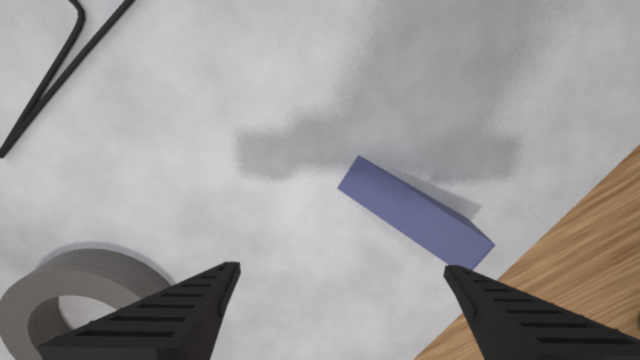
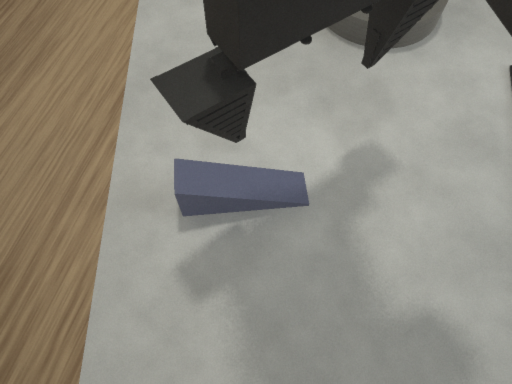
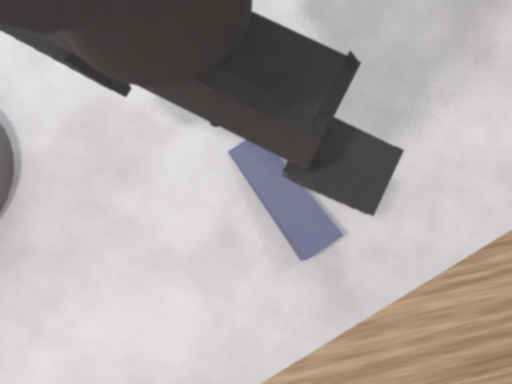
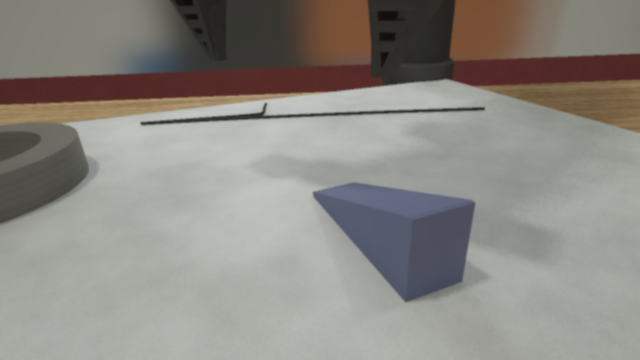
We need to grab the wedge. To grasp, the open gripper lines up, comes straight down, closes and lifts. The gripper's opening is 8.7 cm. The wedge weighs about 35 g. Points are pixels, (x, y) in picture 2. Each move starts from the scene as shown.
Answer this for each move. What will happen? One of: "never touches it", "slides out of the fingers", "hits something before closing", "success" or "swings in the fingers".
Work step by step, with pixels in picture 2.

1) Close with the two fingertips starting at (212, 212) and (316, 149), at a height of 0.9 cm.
Way in: a finger hits the wedge at (205, 195).
Answer: hits something before closing

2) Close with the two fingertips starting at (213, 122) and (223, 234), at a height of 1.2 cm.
Way in: clear.
The fingers overlap it by 1.4 cm from their tips.
Width at the pads: 2.4 cm
Once gripped, the pads press on it head-on.
Weight: about 35 g
Center of mass: (226, 188), 0.5 cm horizontally from the middle of where it's gripped
The pads can hold that.
Answer: success

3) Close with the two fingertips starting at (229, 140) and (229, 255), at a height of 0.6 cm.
Way in: clear.
The fingers overlap it by 1.8 cm from their tips.
Width at the pads: 2.4 cm
Once gripped, the pads press on it head-on.
Weight: about 35 g
Center of mass: (226, 188), 0.1 cm horizontally from the middle of where it's gripped
The pads can hold that.
Answer: success

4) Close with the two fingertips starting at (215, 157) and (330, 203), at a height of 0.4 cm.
Way in: clear.
The fingers overlap it by 1.2 cm from their tips.
They meet a corner or a slope.
That's too steep for friction to hold.
Answer: slides out of the fingers

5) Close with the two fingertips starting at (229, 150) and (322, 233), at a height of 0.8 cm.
Way in: clear.
The fingers overlap it by 0.8 cm from their tips.
They meet a corner or a slope.
That's too steep for friction to hold.
Answer: slides out of the fingers

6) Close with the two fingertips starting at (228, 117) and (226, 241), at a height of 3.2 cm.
Way in: clear.
Between the pads: nothing. They close 0.8 cm short of it.
Answer: never touches it

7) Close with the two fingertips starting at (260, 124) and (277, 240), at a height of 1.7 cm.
Way in: clear.
Between the pads: nothing. They close 0.4 cm short of it.
Answer: never touches it

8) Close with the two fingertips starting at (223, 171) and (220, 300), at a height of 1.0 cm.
Way in: clear.
The fingers overlap it by 1.5 cm from their tips.
Width at the pads: 2.4 cm
Once gripped, the pads press on it head-on.
Weight: about 35 g
Center of mass: (226, 188), 0.2 cm horizontally from the middle of where it's gripped
The pads can hold that.
Answer: success
